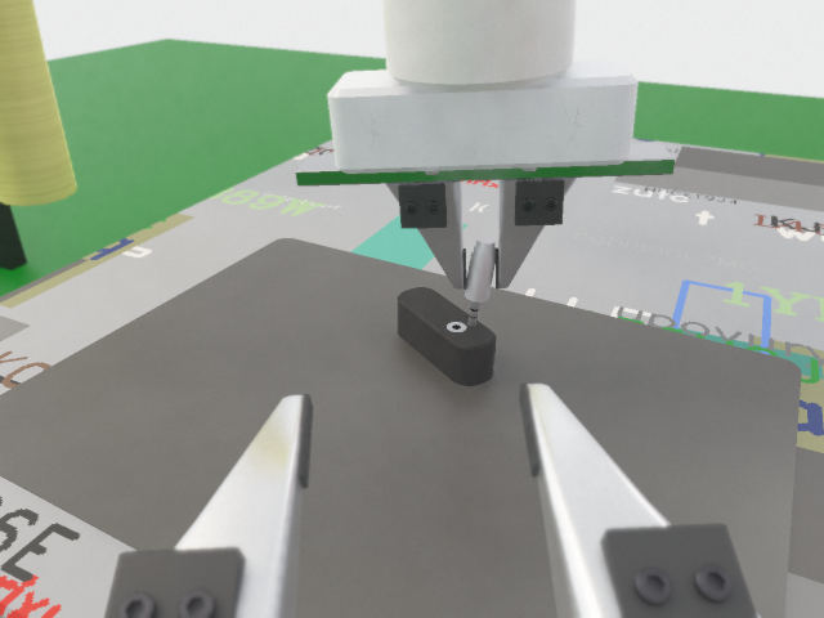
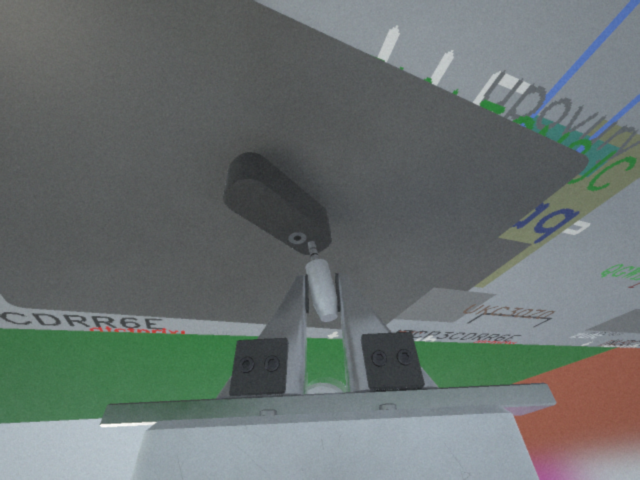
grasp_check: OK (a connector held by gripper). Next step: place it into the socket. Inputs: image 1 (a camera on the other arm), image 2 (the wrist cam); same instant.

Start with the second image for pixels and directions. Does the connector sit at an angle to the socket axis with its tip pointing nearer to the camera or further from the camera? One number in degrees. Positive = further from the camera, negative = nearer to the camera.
0.3

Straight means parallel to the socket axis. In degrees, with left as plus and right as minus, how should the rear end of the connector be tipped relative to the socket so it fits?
+5.6°

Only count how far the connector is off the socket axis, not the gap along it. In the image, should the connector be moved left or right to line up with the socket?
Left

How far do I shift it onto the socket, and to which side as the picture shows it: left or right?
6.3 mm to the left

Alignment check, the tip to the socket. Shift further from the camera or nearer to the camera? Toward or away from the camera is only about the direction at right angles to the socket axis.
nearer

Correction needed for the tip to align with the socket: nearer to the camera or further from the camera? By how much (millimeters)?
1.5 mm nearer

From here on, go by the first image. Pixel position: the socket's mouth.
(456, 327)

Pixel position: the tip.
(471, 325)

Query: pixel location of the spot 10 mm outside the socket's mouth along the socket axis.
(457, 306)

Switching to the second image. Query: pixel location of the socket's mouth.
(297, 238)

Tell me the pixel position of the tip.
(311, 242)

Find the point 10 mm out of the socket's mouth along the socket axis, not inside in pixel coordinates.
(298, 254)

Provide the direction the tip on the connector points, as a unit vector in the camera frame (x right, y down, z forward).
[-0.20, -0.75, 0.64]

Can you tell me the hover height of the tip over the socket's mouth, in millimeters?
2.2

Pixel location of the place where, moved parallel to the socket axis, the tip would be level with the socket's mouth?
(310, 239)

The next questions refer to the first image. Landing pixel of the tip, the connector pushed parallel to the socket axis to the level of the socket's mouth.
(471, 329)
